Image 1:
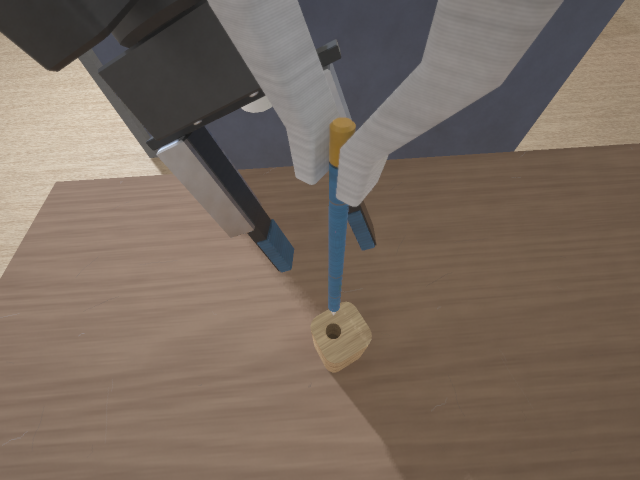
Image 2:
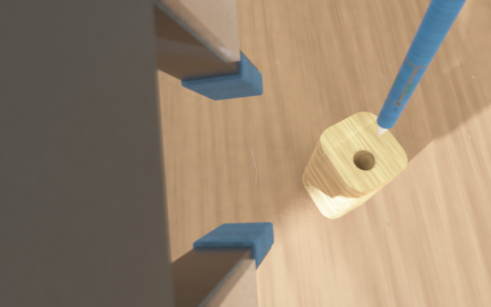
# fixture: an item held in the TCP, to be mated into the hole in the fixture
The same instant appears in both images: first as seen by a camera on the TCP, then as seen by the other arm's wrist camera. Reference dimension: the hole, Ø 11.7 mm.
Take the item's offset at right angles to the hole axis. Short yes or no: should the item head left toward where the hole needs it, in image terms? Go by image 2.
No
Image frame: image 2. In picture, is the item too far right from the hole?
No
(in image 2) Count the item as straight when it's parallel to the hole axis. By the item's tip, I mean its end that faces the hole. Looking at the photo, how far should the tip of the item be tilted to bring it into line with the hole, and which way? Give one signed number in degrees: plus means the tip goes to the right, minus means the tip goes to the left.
-7.1°
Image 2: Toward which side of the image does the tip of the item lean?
Right
